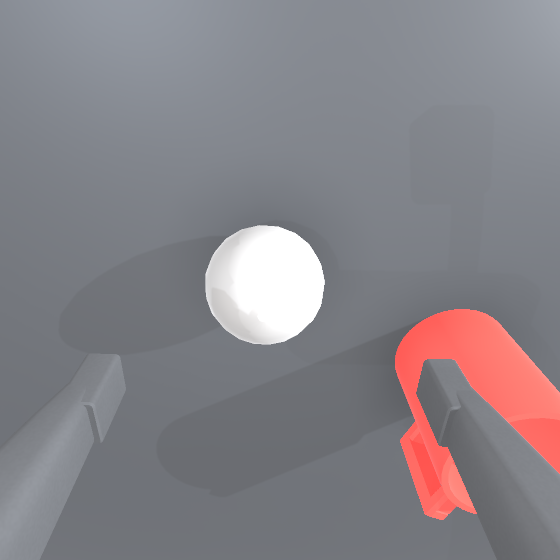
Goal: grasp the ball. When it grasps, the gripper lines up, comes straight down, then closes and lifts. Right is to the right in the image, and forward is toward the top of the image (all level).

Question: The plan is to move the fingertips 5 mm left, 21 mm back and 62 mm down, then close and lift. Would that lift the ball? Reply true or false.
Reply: false
